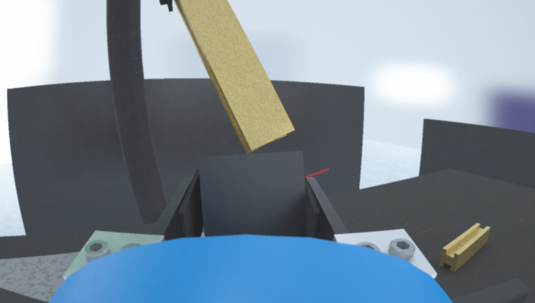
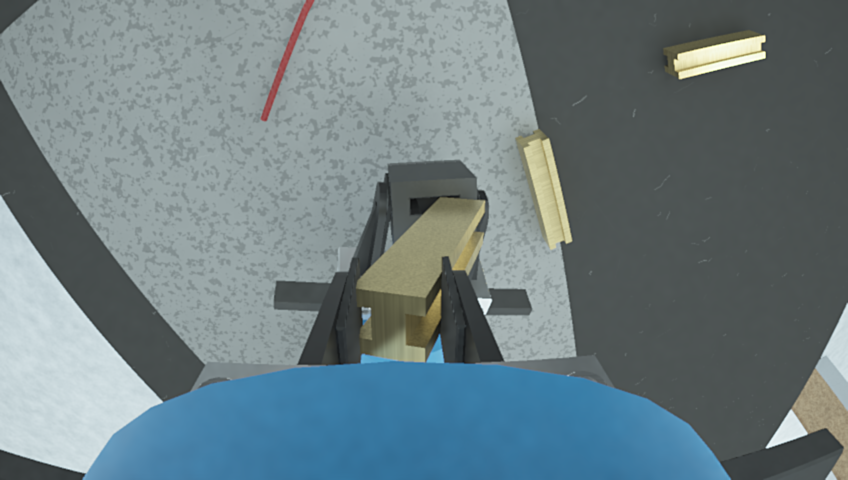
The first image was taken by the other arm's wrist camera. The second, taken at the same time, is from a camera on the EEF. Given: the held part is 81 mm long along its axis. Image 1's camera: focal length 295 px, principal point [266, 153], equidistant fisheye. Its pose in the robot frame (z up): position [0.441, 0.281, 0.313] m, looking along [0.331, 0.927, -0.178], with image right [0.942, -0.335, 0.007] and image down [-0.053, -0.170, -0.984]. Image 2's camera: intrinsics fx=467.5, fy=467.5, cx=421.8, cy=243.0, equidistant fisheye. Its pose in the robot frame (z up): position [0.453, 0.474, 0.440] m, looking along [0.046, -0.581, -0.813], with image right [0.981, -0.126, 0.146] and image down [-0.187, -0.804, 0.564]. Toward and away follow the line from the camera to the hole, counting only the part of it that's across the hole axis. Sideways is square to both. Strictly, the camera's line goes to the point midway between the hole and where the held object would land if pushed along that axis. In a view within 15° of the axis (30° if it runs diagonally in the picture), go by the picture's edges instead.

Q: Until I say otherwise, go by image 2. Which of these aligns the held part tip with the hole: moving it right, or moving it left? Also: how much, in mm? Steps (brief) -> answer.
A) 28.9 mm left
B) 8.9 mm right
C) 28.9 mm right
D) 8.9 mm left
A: Tip at [461, 220], hole at [435, 220]
Gap along the axis ≈ 4.1 mm
Pushed straight in, it lands at [459, 216]
Its miss has a component of 23.6 px right
Scale that way ≈ 2.66 px/mm
Offset = 23.6 / 2.66 = 8.9 mm
Answer: D
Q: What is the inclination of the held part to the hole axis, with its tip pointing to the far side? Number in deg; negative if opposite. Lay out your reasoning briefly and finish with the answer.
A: Tip at [461, 220]
50 mm back along its center line: [426, 271]
If it were straight, that would be at [497, 280]
The difference has a component of 33.1 px to the near side
At about 3.26 px/mm, that's 33.1 / 3.26 = 10.2 mm
Its tail end leans asin(10.2 / 50) = 12° that way, so its tip points to the far side
Answer: 12
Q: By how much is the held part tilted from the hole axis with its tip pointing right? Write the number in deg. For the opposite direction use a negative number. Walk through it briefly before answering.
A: Tip at [461, 220]
50 mm back along its center line: [426, 271]
If it were straight, that would be at [497, 280]
The difference has a component of 59.3 px left
At about 3.7 px/mm, that's 59.3 / 3.7 = 16.0 mm
Its tail end leans asin(16.0 / 50) = 19° that way, so its tip points right
Answer: 19
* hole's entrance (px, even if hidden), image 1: [244, 155]
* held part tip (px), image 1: [269, 142]
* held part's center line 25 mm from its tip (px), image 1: [239, 82]
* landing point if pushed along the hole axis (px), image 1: [270, 154]
